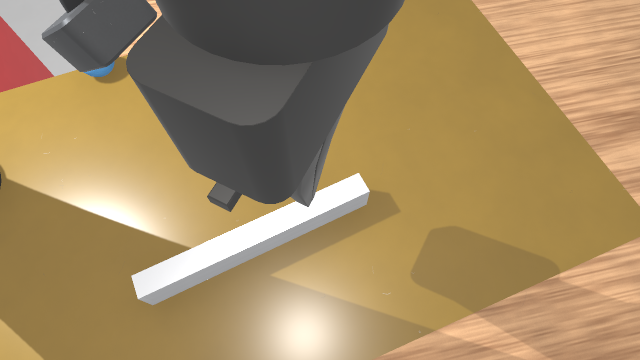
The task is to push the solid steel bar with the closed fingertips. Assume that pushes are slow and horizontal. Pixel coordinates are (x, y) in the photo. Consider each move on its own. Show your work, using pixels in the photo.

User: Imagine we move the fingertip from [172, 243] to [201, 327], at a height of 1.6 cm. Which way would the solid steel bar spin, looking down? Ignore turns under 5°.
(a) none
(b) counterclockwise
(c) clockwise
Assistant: Center of mass: [258, 237]
Looking along the push, its line passes 6.7 cm right of the center of mass.
Pushing on the right turns it counterclockwise.
Answer: b

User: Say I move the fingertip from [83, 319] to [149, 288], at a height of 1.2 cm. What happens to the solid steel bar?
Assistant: Center of mass: [258, 237]
The line of the push goes through the center of mass.
That leaves almost no lever to turn it.
Answer: It slides along with almost no turn.
